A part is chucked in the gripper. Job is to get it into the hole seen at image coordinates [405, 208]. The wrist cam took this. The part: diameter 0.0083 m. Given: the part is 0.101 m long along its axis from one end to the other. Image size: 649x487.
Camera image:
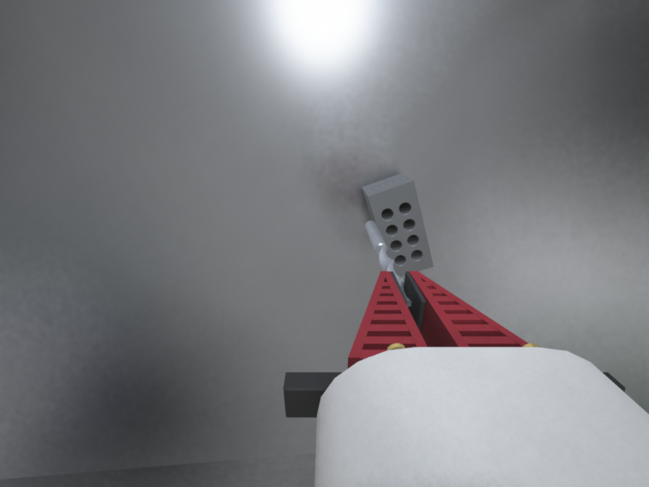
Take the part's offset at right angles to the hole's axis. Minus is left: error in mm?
-27 mm
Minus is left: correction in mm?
27 mm
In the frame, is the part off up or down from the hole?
down
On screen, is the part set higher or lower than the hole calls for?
lower
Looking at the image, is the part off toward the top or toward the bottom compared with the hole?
It's off toward the bottom of the image.
